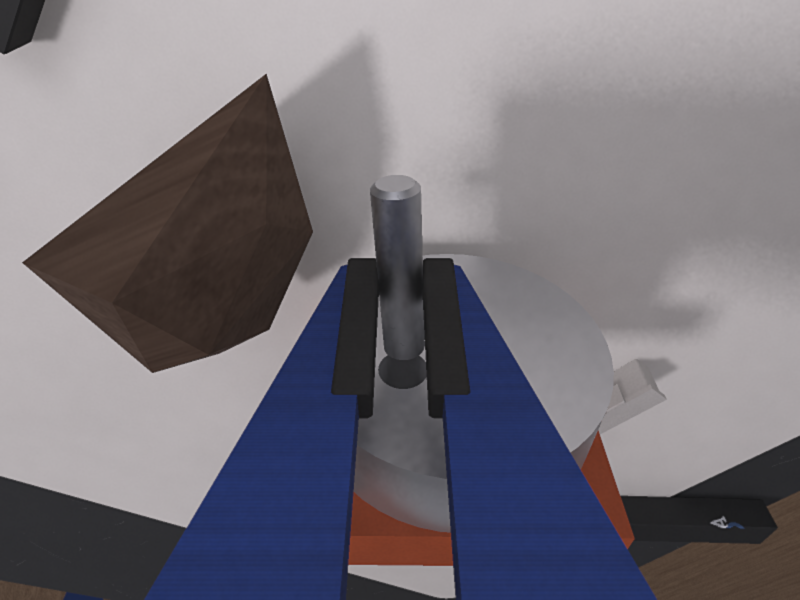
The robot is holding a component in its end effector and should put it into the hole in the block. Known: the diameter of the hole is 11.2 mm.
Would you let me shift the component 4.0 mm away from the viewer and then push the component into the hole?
No. That move goes the wrong way. Tilt the component's tail end 3° to the right and 4° toward the viewer, pivoting on its leading end. Move the component 4.0 mm toward the viewer. Then slide it straight in.

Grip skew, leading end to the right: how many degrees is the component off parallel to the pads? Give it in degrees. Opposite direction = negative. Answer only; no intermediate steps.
3
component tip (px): [404, 349]
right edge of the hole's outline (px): [428, 369]
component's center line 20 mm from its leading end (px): [400, 277]
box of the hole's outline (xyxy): [378, 351, 427, 388]
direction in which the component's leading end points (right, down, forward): [0.05, 0.79, 0.61]
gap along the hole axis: 2.3 mm
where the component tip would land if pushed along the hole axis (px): [404, 356]
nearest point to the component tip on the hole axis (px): [403, 362]
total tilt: 4°
